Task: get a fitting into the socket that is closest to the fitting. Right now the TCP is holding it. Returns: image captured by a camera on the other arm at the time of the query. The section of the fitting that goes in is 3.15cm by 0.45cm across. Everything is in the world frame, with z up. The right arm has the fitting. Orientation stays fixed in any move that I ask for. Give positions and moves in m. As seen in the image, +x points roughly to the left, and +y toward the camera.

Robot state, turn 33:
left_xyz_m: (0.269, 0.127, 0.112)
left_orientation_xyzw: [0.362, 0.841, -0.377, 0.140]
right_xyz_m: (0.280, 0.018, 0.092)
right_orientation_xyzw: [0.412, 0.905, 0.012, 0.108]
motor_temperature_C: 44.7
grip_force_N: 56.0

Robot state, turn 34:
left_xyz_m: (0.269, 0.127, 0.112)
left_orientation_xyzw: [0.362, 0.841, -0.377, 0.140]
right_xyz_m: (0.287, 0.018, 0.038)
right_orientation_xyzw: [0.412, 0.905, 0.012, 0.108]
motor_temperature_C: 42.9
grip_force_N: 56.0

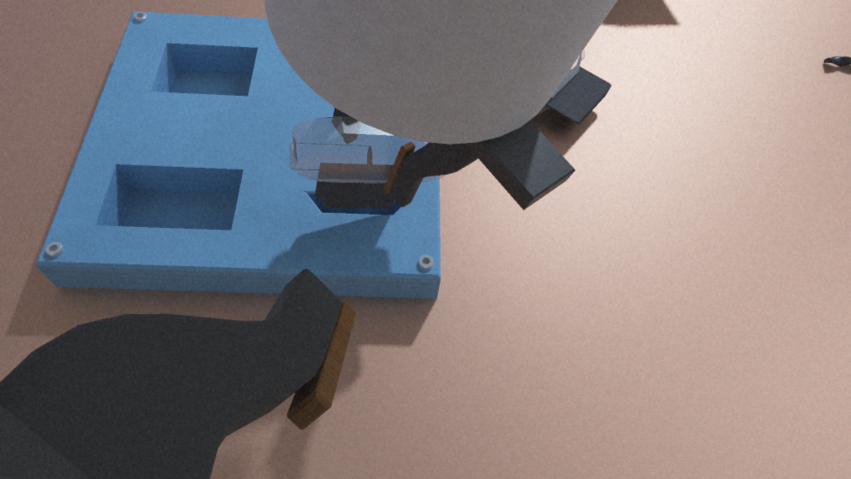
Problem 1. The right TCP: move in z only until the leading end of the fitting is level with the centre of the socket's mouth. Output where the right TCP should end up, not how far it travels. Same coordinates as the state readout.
(0.287, 0.018, 0.032)
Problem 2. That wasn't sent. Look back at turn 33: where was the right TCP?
(0.280, 0.018, 0.092)
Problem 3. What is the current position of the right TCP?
(0.287, 0.018, 0.038)
